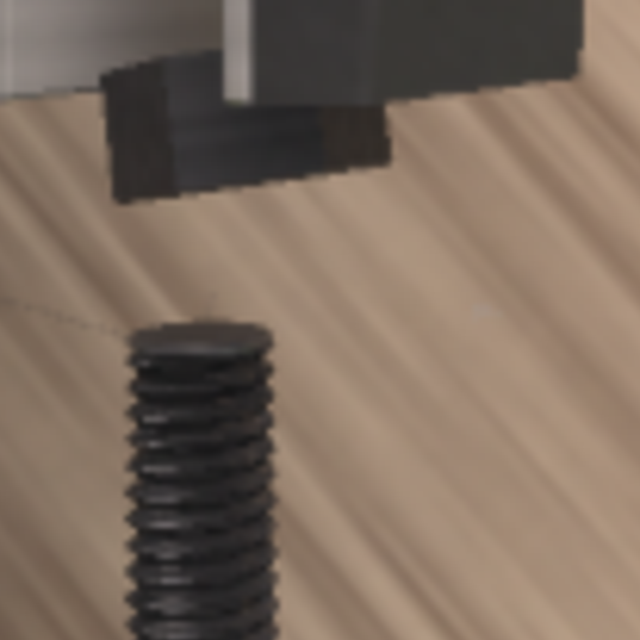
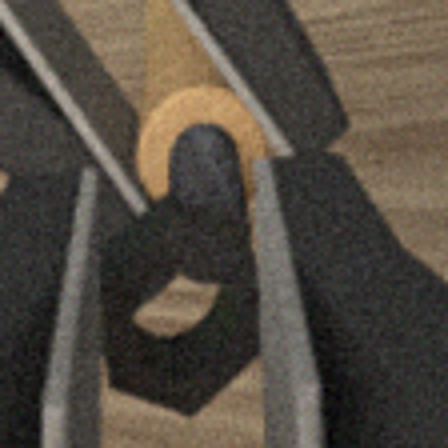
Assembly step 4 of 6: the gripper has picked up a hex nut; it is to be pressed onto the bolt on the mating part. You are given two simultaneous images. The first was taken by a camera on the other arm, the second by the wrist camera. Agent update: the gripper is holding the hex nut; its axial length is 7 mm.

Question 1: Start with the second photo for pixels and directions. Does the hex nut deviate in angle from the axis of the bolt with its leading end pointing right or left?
left
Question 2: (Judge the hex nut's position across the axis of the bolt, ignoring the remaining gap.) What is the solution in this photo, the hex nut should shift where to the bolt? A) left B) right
B
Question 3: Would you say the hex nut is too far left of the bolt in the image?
Yes
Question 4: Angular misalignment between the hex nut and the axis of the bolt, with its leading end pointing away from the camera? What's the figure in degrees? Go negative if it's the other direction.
-1
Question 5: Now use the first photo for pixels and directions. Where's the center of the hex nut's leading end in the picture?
(254, 186)
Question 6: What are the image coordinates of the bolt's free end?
(200, 332)
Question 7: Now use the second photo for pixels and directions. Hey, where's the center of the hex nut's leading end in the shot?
(171, 281)
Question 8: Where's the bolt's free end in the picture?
(210, 242)
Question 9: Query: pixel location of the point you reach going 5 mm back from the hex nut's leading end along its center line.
(180, 309)
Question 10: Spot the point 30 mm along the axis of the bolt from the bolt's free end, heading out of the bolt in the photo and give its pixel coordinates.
(226, 432)
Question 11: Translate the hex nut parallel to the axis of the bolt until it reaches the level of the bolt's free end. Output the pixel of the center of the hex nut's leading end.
(170, 243)
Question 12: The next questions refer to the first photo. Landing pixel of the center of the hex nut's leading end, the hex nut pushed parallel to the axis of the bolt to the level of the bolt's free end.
(256, 338)
